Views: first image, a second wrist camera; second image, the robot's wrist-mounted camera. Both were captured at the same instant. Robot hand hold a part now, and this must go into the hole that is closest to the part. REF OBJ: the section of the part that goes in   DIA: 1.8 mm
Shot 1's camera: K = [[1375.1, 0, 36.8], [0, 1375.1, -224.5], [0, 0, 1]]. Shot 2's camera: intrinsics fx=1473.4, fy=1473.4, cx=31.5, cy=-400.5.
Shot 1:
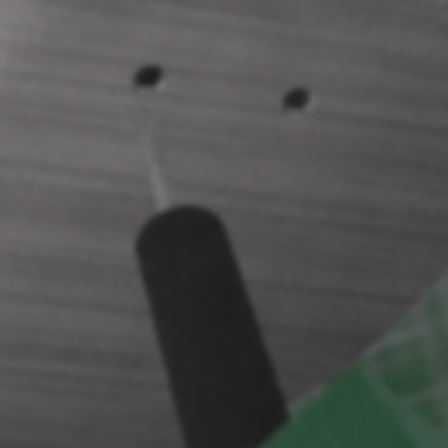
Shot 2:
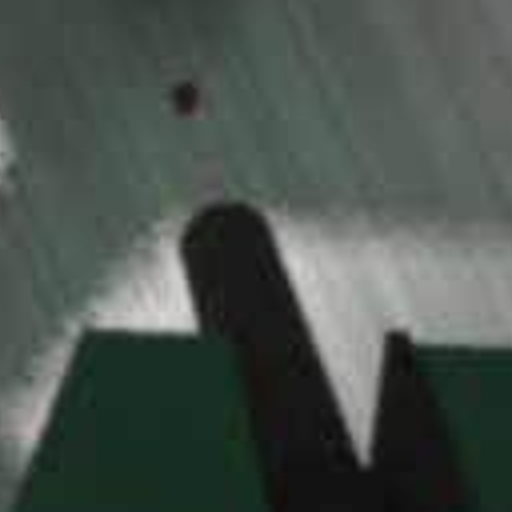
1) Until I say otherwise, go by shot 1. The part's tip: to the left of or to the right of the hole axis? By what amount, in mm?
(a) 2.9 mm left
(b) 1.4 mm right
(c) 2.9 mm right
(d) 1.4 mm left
d

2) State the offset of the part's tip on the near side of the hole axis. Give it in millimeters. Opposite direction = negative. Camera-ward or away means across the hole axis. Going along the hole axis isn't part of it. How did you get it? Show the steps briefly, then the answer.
Shot 1: tip at (139, 105), hole at (149, 79)
Shot 2: tip at (196, 151), hole at (186, 97)
Let g be the gap along the axis, d the offset away from shot 1's camera, and s the offset to the right in shot 1
s ≈ -1.4 mm
In shot 1 it looks 1.7 mm out along the axis: 0.61 g + 0.79 d + 0.01 s = 1.7
In shot 2 it looks 4.0 mm out along the axis: 0.41 g - 0.63 d - 0.66 s = 4.0
Solving: g = 5.0 mm, d = -1.7 mm
So: 1.7

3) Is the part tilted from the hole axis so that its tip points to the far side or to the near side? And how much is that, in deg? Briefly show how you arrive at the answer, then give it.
If it were straight, the part would be seen about 39° from end-on
It's seen about 40° from end-on
Its rear end leans 40 - 39 = 1° to the far side, so its tip points to the near side
So: 1 degree to the near side

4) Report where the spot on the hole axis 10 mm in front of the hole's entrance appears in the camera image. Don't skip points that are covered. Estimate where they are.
(176, 157)

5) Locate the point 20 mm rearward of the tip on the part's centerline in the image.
(197, 297)

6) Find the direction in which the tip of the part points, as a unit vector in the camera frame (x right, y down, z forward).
[-0.13, -0.43, 0.90]

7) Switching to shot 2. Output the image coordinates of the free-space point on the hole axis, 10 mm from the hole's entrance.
(199, 154)

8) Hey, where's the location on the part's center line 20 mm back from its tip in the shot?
(239, 288)

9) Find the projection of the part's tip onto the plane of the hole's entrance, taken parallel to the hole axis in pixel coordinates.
(189, 124)

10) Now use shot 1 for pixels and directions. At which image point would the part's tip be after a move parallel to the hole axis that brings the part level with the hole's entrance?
(127, 69)
